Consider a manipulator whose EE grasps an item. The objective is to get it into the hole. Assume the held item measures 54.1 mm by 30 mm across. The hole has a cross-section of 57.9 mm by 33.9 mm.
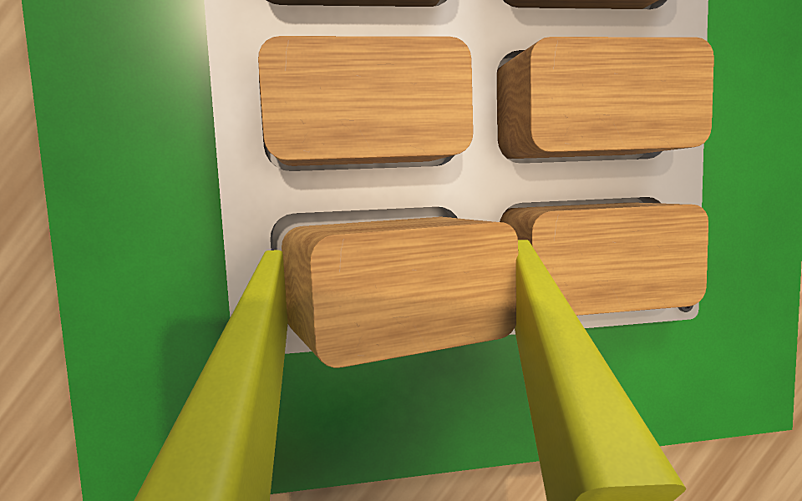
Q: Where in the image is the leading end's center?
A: (376, 272)

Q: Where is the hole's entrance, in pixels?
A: (369, 265)

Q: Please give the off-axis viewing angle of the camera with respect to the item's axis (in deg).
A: 23°

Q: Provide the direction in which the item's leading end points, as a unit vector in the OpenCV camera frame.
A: [-0.40, -0.11, 0.91]

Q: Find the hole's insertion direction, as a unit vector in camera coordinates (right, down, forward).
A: [-0.16, -0.12, 0.98]

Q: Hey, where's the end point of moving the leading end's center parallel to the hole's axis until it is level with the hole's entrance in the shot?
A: (373, 268)

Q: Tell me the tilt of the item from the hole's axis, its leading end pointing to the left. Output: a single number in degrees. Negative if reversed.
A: 15

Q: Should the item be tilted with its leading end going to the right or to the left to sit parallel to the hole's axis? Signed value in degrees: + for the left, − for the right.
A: -15

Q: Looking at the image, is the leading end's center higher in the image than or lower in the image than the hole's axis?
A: lower
